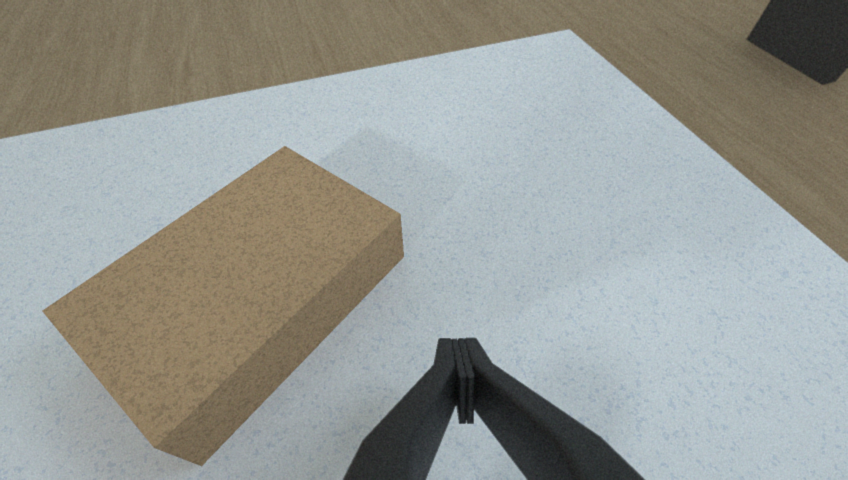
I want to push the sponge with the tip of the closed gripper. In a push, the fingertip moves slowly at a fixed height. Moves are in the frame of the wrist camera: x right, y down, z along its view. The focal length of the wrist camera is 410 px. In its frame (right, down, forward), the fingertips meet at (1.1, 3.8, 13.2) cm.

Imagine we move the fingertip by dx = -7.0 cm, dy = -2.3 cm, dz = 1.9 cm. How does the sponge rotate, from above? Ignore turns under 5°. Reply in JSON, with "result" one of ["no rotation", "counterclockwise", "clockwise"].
{"result": "no rotation"}

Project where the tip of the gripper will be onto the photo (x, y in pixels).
(263, 279)

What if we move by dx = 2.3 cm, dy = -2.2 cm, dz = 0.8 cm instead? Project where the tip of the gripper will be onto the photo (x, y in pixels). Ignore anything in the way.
(522, 285)

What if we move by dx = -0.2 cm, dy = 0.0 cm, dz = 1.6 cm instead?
(449, 344)

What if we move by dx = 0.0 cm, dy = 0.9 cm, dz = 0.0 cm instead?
(457, 384)

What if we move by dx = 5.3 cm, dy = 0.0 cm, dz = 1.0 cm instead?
(606, 349)

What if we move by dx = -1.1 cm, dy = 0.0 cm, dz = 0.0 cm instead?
(422, 357)
